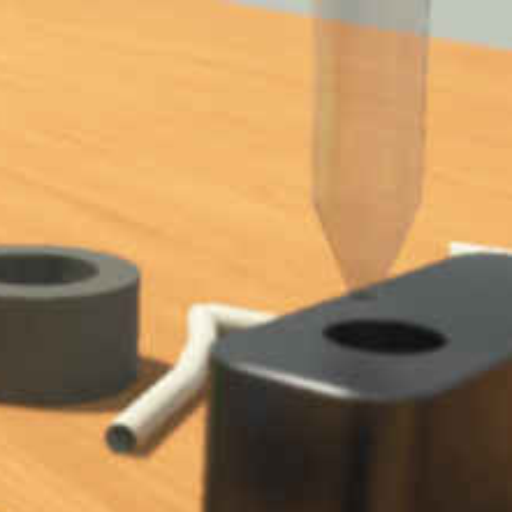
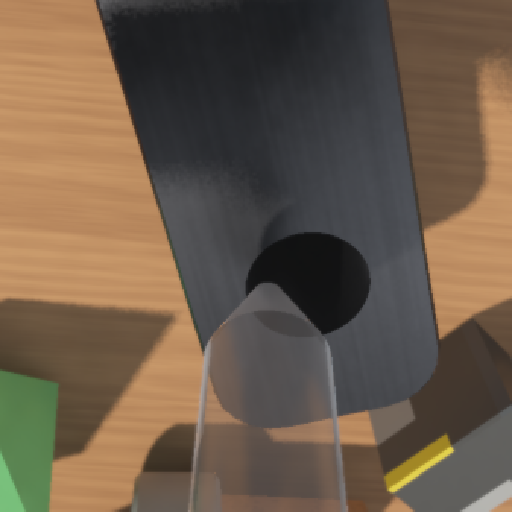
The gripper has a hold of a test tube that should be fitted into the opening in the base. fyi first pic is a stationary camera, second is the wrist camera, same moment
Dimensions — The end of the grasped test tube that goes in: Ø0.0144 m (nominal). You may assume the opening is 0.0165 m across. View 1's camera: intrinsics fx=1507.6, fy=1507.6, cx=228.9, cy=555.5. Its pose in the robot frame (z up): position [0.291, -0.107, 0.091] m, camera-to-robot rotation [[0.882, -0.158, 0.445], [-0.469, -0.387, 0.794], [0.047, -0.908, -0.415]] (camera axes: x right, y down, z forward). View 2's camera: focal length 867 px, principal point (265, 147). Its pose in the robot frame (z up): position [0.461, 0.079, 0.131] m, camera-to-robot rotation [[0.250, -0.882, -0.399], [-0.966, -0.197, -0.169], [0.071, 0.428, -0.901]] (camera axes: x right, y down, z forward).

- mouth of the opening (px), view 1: (384, 336)
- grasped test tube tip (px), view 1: (364, 296)
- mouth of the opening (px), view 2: (308, 286)
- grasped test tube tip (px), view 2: (267, 294)
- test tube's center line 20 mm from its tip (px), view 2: (267, 407)
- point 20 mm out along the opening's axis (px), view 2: (328, 390)
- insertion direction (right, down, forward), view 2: [-0.07, -0.43, 0.90]
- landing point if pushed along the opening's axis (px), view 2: (265, 277)
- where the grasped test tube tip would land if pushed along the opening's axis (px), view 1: (362, 324)
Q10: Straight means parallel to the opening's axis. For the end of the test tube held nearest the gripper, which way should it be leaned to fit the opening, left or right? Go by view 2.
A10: right
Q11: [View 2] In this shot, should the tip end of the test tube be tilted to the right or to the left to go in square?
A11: It should be tilted to the left.
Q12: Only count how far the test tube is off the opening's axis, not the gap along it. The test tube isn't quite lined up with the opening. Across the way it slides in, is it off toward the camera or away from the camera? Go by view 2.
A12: toward
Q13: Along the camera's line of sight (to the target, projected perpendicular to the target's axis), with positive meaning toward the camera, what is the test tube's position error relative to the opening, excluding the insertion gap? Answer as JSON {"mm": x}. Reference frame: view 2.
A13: {"mm": 2.5}
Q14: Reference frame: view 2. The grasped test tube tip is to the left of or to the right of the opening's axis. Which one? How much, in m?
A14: 0.0053 m left
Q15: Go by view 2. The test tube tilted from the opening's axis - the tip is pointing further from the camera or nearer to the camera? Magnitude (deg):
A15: 0.2° nearer
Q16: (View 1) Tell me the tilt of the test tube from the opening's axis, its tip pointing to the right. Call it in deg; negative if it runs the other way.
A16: 3.6
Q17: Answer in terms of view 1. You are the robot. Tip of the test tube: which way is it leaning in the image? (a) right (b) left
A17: a
